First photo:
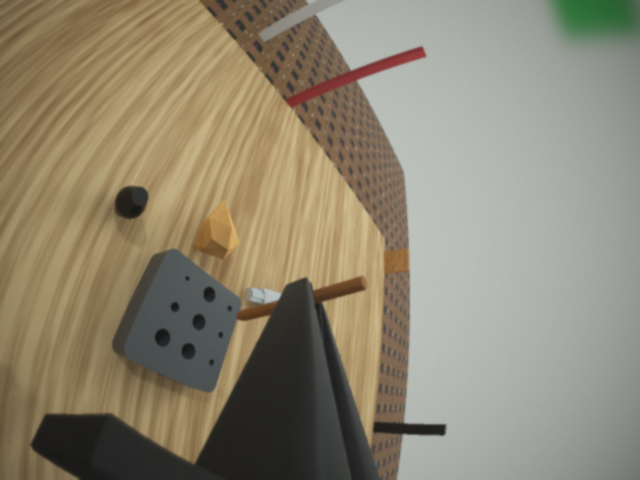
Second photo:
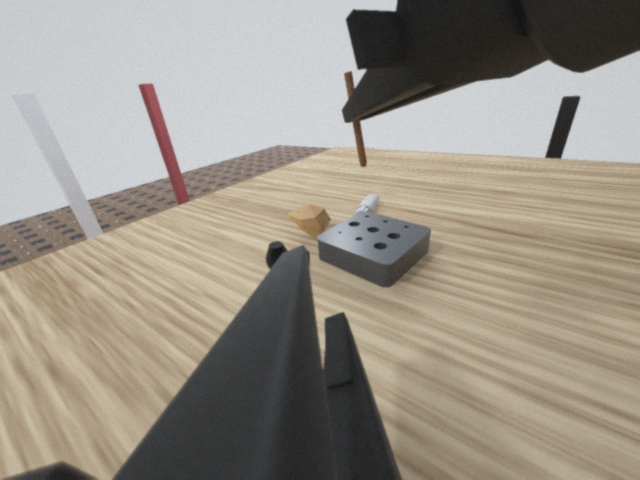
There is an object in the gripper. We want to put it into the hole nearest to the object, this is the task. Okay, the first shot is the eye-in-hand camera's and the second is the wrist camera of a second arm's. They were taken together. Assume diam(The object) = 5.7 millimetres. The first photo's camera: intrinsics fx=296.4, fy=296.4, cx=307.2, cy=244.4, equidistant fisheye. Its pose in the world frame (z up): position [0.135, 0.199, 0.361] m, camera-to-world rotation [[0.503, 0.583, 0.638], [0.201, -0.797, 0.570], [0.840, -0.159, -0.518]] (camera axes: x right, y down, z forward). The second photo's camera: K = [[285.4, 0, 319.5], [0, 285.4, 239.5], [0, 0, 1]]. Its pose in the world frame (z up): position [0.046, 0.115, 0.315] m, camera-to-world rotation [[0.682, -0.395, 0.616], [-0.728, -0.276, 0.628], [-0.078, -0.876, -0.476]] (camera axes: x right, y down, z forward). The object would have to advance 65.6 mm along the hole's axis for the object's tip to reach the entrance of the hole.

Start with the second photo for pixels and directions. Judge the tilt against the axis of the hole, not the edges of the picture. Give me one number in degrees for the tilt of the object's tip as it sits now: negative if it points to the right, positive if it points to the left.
-9°

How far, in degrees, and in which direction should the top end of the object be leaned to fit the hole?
9° to the right

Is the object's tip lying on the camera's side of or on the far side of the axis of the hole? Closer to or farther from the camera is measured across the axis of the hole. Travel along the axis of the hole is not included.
Camera's side

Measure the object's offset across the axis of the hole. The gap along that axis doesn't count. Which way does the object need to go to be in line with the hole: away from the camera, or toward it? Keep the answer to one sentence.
It needs to go away from the camera.

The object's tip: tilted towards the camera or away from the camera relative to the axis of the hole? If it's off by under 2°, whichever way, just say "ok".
Towards

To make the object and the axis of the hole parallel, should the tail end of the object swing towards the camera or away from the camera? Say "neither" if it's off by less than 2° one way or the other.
Towards
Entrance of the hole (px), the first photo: [175, 307]
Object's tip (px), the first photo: [238, 316]
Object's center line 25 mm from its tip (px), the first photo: [280, 306]
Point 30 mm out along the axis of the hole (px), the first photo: [202, 306]
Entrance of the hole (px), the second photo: [359, 238]
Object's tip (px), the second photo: [363, 166]
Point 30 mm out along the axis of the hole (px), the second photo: [358, 207]
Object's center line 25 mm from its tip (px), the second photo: [358, 132]
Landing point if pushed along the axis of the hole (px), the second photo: [364, 241]
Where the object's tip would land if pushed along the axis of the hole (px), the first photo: [168, 315]

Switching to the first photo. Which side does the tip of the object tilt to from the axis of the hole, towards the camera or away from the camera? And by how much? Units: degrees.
3° towards

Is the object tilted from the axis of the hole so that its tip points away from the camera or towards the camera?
Towards
